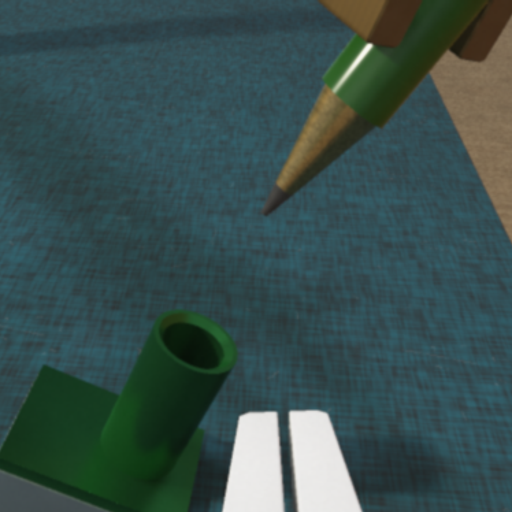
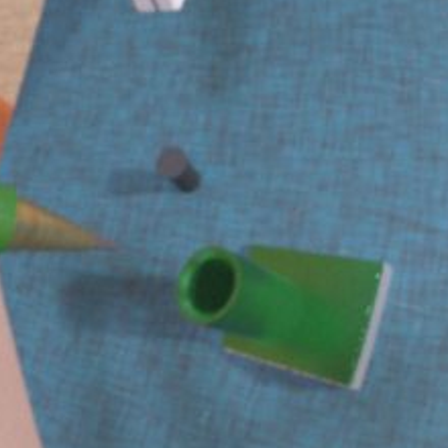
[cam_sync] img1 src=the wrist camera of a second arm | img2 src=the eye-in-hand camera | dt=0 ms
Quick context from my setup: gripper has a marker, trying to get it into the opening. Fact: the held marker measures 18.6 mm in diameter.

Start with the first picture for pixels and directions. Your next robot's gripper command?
Swing the marker's tail end 10 deg left and 9 deg towards the camera, pivoting on its leading end. Then slide it straight in.
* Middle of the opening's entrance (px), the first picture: (196, 340)
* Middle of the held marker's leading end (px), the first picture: (263, 214)
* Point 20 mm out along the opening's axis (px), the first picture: (223, 289)
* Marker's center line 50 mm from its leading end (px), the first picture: (396, 47)
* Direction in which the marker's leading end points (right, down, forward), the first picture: [-0.59, 0.68, 0.44]
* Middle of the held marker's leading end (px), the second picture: (115, 246)
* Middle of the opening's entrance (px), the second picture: (207, 284)
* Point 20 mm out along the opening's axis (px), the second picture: (171, 269)
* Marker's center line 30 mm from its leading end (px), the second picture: (19, 225)
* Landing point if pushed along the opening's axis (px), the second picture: (207, 284)
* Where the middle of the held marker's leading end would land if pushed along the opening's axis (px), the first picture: (196, 340)

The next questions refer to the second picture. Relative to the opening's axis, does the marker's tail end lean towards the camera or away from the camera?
Away

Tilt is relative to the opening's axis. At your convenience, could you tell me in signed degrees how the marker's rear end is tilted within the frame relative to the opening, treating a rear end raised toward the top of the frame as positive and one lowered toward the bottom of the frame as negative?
-8°

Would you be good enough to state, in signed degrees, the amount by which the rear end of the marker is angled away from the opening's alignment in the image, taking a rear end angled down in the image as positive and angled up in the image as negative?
+8°
